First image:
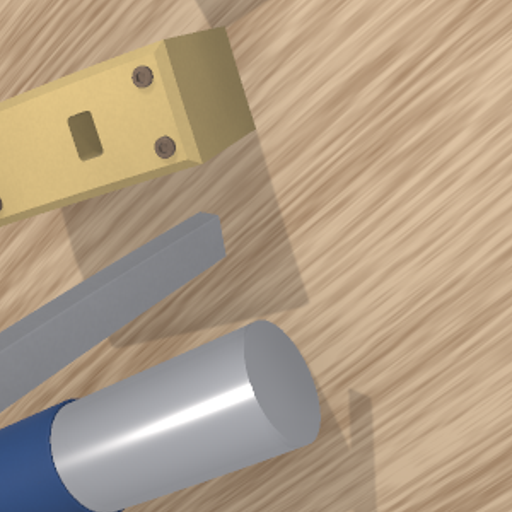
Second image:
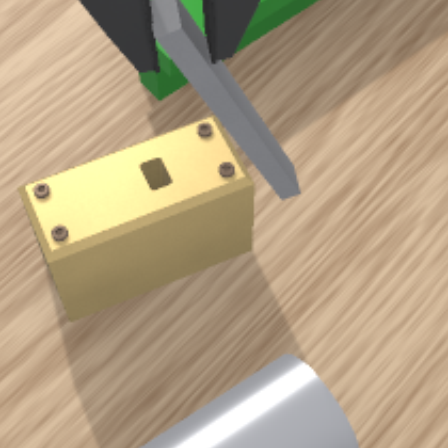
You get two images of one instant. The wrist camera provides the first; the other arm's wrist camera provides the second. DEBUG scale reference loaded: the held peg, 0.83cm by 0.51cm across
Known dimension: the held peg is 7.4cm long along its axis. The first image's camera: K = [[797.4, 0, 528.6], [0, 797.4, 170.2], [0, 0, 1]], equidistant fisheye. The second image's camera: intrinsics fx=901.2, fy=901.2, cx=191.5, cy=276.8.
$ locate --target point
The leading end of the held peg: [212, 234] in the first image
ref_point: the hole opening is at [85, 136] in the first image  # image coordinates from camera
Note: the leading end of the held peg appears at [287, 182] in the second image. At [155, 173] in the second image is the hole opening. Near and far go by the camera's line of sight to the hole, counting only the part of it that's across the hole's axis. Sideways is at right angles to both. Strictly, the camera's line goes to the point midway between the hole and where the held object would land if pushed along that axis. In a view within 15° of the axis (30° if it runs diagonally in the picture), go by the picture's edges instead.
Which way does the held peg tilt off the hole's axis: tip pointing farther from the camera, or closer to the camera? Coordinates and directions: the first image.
Closer
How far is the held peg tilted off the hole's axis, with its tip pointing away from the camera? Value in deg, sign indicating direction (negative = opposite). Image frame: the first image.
-22
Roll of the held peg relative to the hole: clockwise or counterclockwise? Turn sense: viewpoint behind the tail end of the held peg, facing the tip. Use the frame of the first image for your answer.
Clockwise
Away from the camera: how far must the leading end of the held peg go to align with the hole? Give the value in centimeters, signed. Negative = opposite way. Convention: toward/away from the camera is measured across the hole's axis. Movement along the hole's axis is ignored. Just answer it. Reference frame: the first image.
+2.0
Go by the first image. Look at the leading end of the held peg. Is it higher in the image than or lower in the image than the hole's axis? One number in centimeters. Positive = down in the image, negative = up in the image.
+2.9
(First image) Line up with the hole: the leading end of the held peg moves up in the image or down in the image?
Up
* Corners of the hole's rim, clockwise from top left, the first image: [66, 117], [89, 109], [104, 154], [80, 162]
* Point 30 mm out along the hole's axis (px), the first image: [1, 173]
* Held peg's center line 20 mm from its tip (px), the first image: [135, 282]
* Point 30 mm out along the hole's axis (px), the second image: [145, 98]
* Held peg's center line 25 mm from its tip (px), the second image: [255, 138]
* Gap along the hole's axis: 1.1 cm
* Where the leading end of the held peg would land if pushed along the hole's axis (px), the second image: [285, 207]
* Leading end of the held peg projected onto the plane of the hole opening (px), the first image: [232, 215]
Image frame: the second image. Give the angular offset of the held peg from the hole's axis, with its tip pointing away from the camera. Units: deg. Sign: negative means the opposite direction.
+10
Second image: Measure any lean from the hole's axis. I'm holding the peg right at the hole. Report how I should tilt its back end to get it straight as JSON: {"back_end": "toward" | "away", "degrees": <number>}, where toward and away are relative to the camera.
{"back_end": "away", "degrees": 10}
